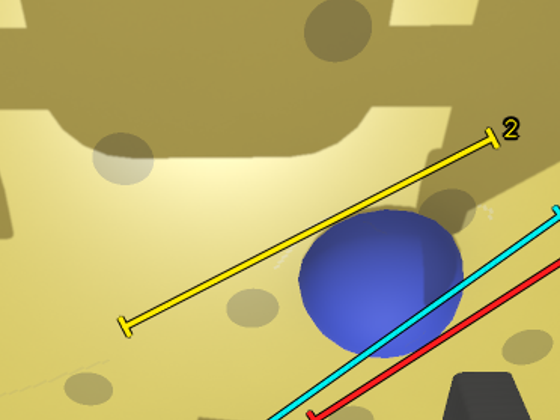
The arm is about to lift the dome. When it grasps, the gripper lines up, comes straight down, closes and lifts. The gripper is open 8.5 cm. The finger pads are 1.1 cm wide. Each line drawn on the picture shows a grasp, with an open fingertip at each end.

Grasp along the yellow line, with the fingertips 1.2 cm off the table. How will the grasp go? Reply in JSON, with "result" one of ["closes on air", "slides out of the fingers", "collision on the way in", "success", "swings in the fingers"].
{"result": "closes on air"}
